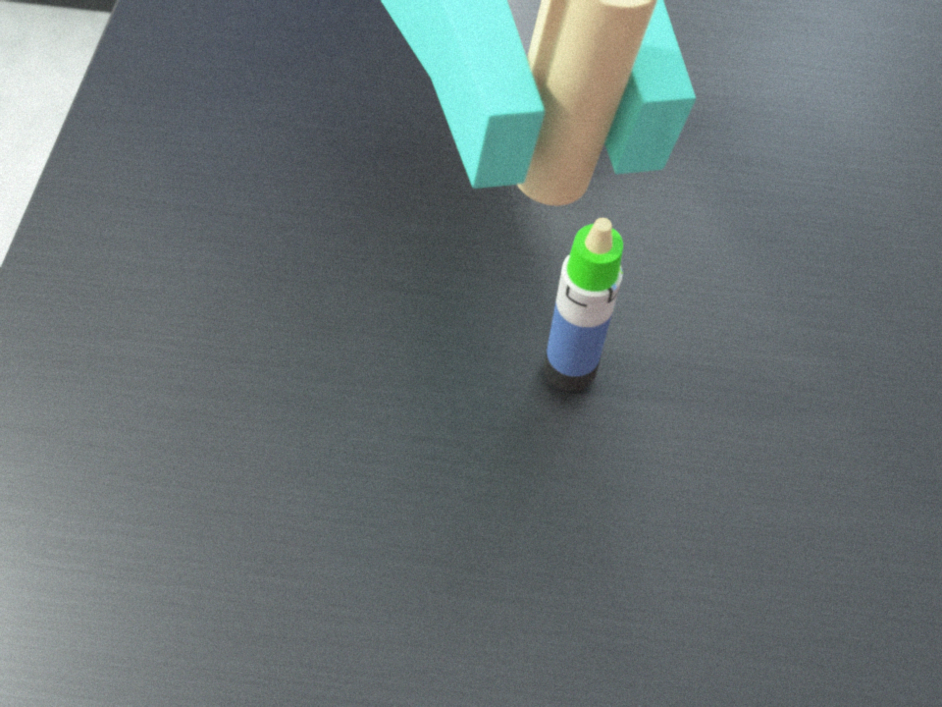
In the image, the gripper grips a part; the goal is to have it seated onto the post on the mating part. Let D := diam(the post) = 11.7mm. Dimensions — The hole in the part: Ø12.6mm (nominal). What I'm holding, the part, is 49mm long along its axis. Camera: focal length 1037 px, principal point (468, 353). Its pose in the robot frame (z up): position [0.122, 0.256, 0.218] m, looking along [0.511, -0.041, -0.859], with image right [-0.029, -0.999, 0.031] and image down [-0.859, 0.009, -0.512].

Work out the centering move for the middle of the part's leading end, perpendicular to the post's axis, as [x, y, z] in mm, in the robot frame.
[2.9, -13.2, 0.0]
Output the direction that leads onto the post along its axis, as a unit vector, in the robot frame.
[0.00, 0.00, -1.00]
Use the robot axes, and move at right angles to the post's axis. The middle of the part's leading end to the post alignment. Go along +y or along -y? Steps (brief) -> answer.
Move right ≈ 12.2 mm, along [-0.23, -0.97, 0.00]
Move to the far side ≈ 5.8 mm, along [0.97, -0.23, 0.00]
y: 12.2 × -0.97 + 5.8 × -0.23 = -13.2 mm
Answer: -y
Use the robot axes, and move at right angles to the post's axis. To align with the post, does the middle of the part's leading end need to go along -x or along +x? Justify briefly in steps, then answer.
Move right ≈ 12.2 mm, along [-0.23, -0.97, 0.00]
Move to the far side ≈ 5.8 mm, along [0.97, -0.23, 0.00]
x: 12.2 × -0.23 + 5.8 × 0.97 = 2.8 mm
Answer: +x
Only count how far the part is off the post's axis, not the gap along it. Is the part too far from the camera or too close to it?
Too close to the camera, by 5.8 mm.
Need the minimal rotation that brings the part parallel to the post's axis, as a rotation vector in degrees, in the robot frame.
[-6, 2, 0]
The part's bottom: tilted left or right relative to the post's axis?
Left
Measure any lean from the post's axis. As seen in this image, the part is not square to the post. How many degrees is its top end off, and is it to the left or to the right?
6 degrees, to the right
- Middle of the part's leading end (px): (550, 175)
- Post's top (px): (603, 224)
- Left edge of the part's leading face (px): (513, 166)
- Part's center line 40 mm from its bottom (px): (602, 16)
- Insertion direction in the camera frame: [-0.03, 0.51, 0.86]
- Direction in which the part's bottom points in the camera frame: [-0.14, 0.49, 0.86]
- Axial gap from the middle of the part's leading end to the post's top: 19.0 mm
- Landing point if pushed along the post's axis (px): (541, 235)
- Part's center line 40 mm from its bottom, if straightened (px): (575, 9)
